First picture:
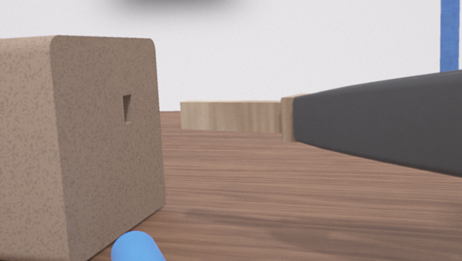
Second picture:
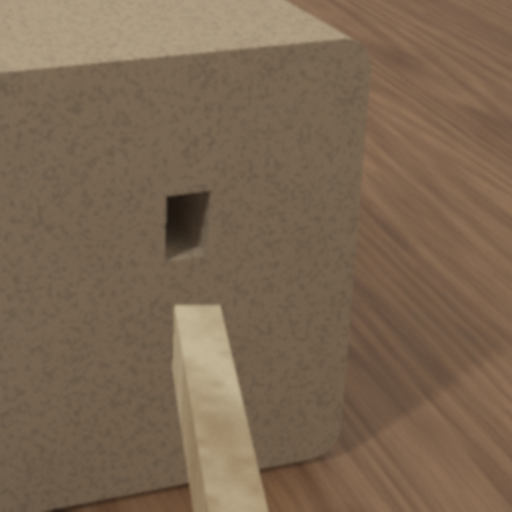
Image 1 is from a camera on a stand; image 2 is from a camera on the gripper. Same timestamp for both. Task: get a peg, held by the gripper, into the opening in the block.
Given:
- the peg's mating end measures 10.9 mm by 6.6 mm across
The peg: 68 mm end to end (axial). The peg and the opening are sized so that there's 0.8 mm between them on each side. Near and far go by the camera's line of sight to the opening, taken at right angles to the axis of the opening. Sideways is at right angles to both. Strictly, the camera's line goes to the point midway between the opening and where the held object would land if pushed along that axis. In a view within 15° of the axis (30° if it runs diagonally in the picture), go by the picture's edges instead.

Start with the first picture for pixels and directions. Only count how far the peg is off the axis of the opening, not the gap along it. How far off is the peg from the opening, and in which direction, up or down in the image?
2.6 mm down

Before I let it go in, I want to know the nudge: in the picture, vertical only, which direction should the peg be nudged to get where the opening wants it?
Up

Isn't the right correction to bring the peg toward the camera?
No

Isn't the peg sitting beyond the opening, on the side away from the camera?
No

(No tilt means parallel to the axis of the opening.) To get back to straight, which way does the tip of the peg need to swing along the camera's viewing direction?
Toward the camera

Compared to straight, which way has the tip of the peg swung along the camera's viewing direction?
Away from the camera
